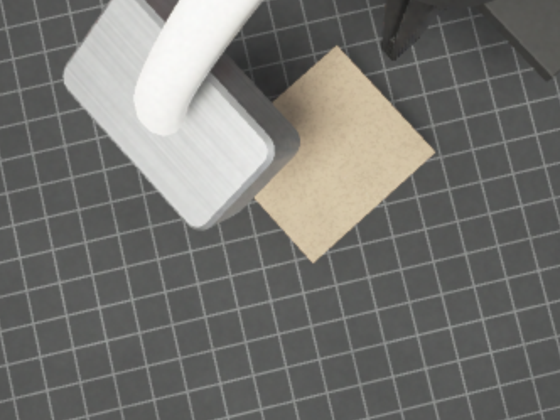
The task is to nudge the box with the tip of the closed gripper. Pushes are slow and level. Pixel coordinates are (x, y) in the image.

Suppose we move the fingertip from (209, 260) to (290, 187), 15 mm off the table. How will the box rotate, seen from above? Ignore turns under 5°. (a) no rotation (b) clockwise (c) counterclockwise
a
